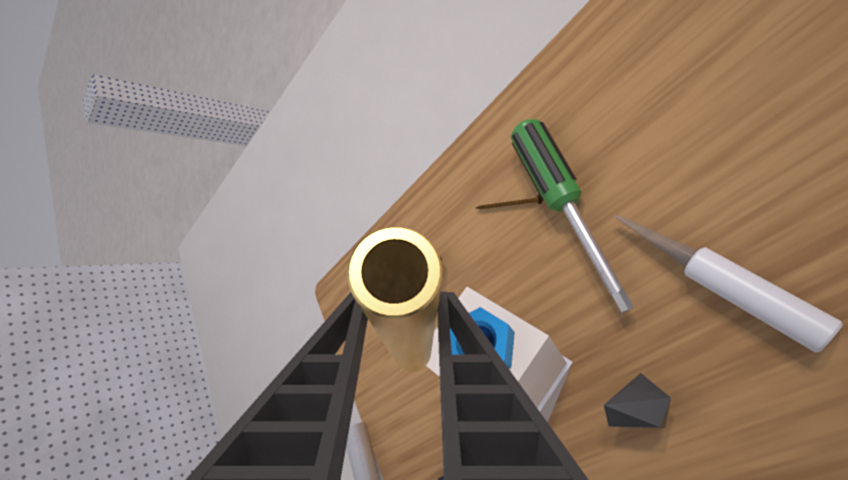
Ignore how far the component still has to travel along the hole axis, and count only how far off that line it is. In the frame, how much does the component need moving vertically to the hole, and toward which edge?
13.2 mm, toward the top edge
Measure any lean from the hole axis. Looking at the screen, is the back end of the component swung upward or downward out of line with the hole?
downward
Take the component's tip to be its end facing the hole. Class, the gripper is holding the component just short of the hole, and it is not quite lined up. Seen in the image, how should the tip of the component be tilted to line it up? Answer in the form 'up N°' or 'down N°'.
down 14.0°
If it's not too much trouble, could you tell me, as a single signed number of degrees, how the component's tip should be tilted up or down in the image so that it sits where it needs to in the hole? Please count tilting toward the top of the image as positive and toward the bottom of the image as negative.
-14.0°
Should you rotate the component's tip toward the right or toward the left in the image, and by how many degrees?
Toward the right, 24.3°
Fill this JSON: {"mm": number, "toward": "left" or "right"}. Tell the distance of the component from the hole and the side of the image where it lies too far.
{"mm": 18.7, "toward": "left"}
